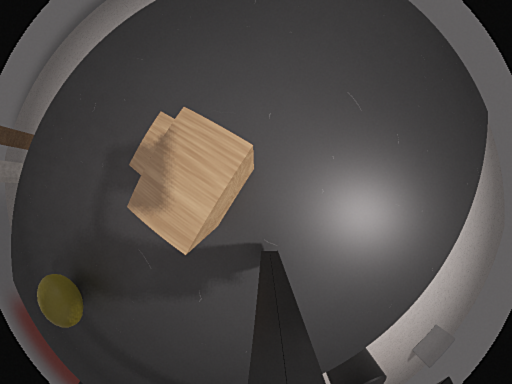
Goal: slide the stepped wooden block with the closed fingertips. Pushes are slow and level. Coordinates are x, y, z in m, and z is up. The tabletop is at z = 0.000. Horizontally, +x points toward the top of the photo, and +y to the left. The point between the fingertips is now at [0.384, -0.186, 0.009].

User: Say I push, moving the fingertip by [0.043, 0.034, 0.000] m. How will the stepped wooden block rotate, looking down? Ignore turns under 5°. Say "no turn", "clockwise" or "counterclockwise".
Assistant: no turn

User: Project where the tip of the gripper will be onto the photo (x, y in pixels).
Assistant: [217, 195]

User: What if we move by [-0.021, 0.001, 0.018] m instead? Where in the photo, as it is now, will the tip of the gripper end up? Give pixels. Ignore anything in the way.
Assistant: [269, 299]

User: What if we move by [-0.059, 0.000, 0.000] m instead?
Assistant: [266, 322]
